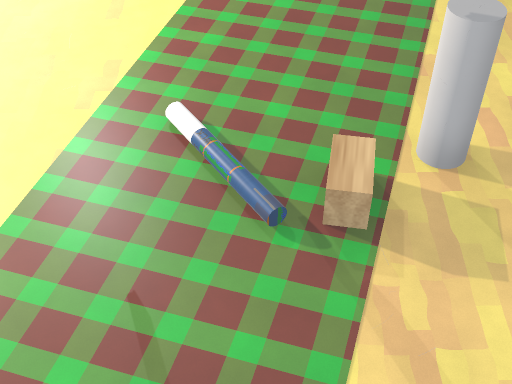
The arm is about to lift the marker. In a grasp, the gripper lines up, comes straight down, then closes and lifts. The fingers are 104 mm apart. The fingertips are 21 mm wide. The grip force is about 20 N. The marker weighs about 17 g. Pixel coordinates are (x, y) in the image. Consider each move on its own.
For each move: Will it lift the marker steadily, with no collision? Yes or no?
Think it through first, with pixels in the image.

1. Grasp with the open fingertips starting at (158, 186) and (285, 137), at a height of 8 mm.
Way in: clear.
The fingers overlap it by 8 mm from their tips.
Width at the pads: 16 mm
Once gripped, the pads press on it about 5° from head-on.
Weight: about 17 g
Center of mass: (221, 158), 3 mm horizontally from the middle of where it's gripped
The pads can hold that.
Answer: Yes

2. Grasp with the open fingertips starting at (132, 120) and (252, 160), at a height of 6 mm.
Way in: clear.
The fingers overlap it by 10 mm from their tips.
Width at the pads: 58 mm
Once gripped, the pads press on it head-on.
Weight: about 17 g
Center of mass: (221, 158), 23 mm horizontally from the middle of where it's gripped
The pads can hold that.
Answer: Yes
